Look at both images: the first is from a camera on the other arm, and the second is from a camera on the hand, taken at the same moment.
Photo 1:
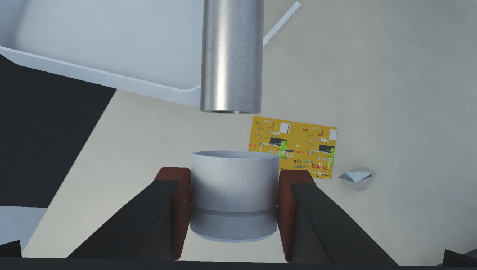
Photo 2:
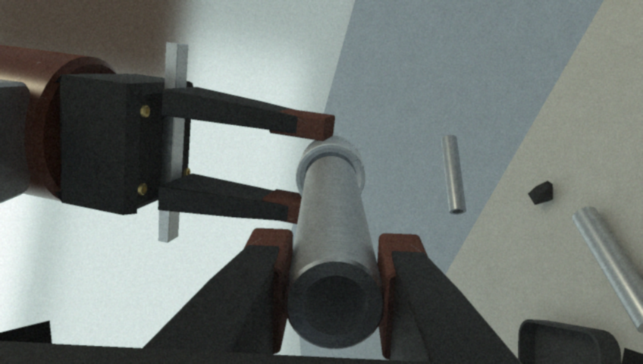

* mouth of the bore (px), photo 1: x=235, y=153
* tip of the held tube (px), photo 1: x=230, y=112
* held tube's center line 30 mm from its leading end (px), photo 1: x=233, y=20
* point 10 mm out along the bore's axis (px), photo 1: x=236, y=123
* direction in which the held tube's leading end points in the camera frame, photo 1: [-0.03, 1.00, 0.00]
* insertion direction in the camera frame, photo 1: [-0.02, 1.00, 0.03]
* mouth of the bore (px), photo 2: x=330, y=178
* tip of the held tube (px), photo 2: x=330, y=181
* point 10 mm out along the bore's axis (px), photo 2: x=329, y=184
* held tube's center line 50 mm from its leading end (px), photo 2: x=332, y=223
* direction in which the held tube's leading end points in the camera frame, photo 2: [0.01, -0.24, 0.97]
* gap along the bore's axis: 13.6 mm
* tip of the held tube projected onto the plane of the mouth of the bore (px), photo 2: x=331, y=173
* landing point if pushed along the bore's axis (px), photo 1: x=229, y=153
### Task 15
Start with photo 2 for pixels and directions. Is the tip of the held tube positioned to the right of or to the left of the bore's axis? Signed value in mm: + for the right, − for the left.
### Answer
+0.5
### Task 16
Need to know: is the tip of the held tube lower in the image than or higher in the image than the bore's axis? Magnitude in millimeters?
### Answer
higher, 1.9 mm
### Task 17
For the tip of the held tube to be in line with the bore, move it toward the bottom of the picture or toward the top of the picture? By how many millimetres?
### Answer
down, 1.9 mm
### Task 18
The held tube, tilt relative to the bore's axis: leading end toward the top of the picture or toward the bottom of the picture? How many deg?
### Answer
up, 0.7°
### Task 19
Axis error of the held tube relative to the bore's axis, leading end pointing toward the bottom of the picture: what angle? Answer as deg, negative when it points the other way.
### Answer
-0.7
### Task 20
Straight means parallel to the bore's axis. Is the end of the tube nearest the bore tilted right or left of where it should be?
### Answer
left
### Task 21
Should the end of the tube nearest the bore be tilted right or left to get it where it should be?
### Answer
right
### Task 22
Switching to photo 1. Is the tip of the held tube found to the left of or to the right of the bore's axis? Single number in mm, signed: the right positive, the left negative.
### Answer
-1.9
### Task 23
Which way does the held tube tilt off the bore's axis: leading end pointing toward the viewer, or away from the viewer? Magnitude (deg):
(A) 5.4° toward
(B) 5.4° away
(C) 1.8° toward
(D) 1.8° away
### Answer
C
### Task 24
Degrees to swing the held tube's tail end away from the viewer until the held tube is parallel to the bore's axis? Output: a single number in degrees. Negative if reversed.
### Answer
-1.8
